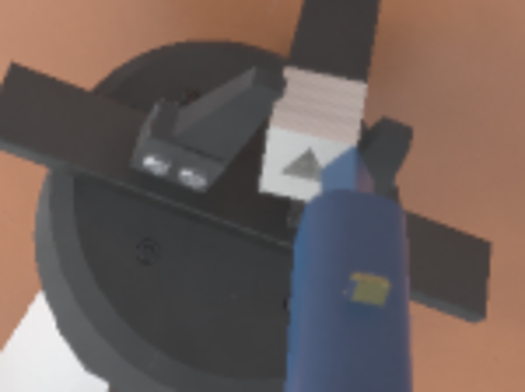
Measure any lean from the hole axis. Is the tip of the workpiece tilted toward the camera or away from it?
toward

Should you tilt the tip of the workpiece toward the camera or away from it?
away

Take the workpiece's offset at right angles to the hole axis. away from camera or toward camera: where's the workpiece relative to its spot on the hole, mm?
toward camera, 6.8 mm

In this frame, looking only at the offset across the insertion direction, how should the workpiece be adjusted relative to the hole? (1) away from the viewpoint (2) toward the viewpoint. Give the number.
1

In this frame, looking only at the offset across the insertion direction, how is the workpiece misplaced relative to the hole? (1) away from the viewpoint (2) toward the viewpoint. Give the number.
2

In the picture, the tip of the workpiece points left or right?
left

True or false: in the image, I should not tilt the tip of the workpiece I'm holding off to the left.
True

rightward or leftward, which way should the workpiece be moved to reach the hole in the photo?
leftward

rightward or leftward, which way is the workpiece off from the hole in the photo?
rightward

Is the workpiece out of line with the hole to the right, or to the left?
right
